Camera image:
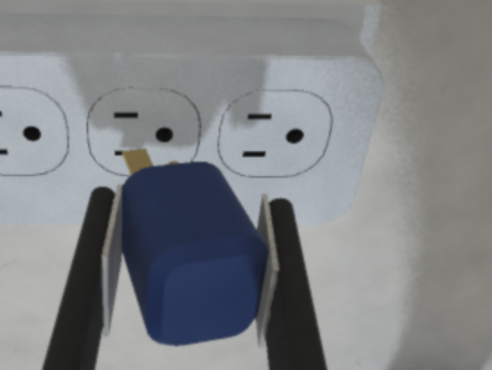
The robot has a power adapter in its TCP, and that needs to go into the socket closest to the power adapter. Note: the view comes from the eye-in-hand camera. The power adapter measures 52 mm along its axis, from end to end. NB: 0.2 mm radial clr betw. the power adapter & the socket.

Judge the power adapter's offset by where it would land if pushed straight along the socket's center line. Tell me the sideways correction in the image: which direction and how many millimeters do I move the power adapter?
Left, 2 mm

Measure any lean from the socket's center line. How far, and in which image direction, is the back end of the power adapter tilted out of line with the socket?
13° to the right

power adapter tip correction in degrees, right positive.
13

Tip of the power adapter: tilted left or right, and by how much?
Left by 13°

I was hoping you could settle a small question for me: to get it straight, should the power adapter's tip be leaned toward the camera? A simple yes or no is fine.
Yes

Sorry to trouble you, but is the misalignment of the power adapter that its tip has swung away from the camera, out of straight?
Yes

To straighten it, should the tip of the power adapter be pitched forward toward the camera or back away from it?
The tip should be pitched forward toward the camera.

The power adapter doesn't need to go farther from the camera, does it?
No, it doesn't.

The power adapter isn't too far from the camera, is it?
Yes, it is.

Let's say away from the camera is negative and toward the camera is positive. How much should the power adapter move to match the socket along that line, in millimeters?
+4 mm
